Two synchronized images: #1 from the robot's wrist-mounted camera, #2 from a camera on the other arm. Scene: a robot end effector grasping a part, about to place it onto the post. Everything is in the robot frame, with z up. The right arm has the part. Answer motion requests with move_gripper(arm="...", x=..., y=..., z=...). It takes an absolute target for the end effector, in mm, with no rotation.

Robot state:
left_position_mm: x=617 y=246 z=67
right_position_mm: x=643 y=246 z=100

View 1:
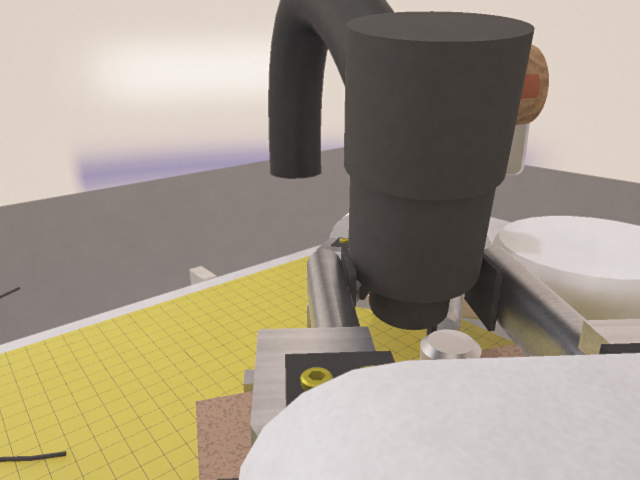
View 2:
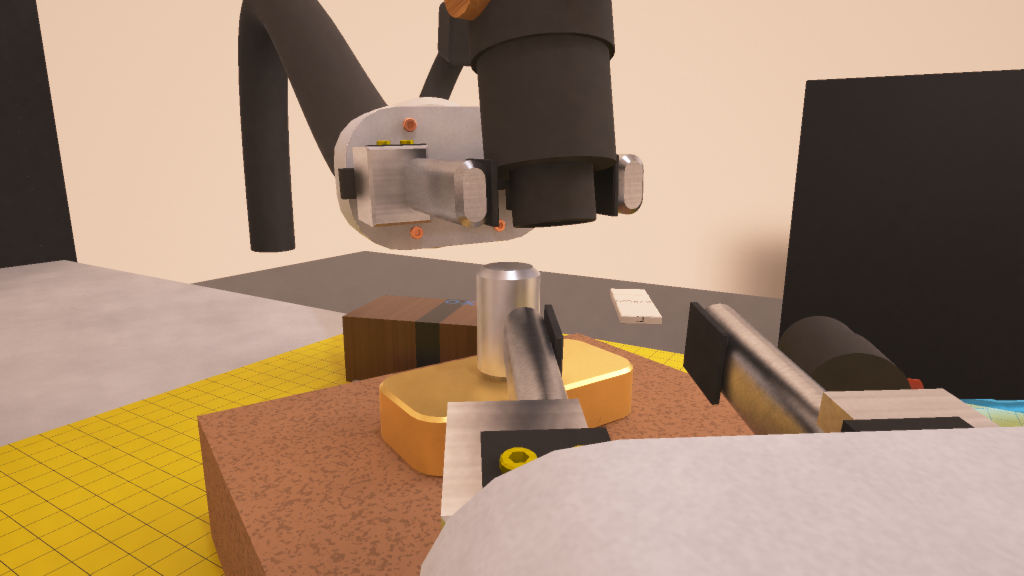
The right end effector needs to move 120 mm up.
move_gripper(arm="right", x=643, y=246, z=220)
